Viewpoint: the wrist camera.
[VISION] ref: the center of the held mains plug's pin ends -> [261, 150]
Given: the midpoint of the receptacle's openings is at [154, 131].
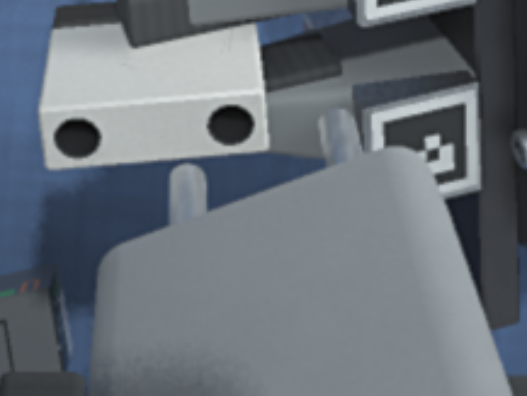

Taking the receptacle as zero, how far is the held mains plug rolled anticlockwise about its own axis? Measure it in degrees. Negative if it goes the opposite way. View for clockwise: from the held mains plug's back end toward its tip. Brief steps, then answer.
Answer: Across its tip, its midline runs from [171, 183] to [352, 116]
Matched to the receptacle, that would run from [164, 159] to [358, 141]
So it's rolled about 17° anticlockwise
Answer: +17
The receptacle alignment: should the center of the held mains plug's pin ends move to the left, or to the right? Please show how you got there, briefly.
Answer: Tip at [261, 150], receptacle at [154, 131]
Gap along the axis ≈ 5.6 mm
Pushed straight in, it lands at [258, 121]
Its miss has a component of 104.2 px to the right
Scale that way ≈ 8.1 px/mm
Offset = 104.2 / 8.1 = 12.9 mm
Answer: Left
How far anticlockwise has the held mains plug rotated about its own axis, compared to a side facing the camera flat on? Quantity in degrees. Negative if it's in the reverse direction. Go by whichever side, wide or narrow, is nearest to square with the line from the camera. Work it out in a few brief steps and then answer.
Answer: Across its tip, its midline runs from [171, 183] to [352, 116]
Square to the camera, that would run from [164, 162] to [358, 138]
So it's rolled about 15° anticlockwise
Answer: +15
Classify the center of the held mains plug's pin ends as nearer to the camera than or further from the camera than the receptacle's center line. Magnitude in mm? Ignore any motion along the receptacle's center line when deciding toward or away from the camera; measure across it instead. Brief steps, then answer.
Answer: Tip at [261, 150], receptacle at [154, 131]
Gap along the axis ≈ 5.6 mm
Pushed straight in, it lands at [258, 121]
Its miss has a component of 5.1 px nearer to the camera
Scale that way ≈ 7.01 px/mm
Offset = 5.1 / 7.01 = 0.7 mm
Answer: 0.7 mm nearer
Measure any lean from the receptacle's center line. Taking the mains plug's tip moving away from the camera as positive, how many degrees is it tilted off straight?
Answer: 4°
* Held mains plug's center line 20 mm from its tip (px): [275, 265]
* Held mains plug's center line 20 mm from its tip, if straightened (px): [275, 275]
